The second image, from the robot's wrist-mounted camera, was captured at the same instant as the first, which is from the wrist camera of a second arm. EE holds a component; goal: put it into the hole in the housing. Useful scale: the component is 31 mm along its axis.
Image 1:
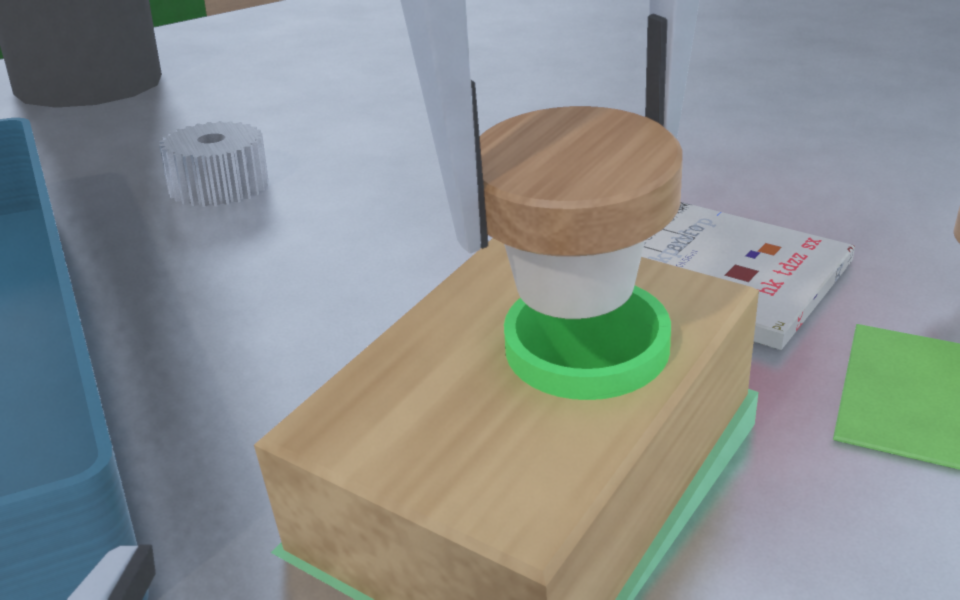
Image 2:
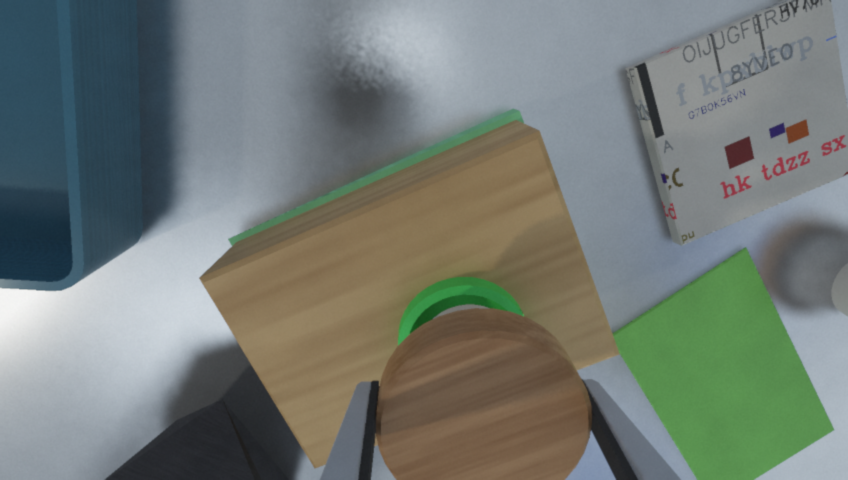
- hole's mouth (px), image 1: (586, 323)
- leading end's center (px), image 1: (575, 283)
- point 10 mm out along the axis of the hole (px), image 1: (586, 284)
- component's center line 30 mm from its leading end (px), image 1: (572, 153)
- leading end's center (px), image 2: (468, 349)
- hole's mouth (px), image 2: (464, 347)
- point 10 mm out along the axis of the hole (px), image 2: (468, 367)
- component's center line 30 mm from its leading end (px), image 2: (483, 428)
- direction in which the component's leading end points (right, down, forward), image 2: [-0.01, -0.31, 0.95]
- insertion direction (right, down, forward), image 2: [-0.01, -0.31, 0.95]
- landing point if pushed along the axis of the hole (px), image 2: (465, 334)
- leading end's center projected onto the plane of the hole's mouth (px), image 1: (575, 314)
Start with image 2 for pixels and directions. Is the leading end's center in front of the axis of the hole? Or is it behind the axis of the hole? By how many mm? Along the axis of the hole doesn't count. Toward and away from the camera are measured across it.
in front, 3.7 mm
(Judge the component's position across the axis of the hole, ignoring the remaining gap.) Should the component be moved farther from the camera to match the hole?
Yes
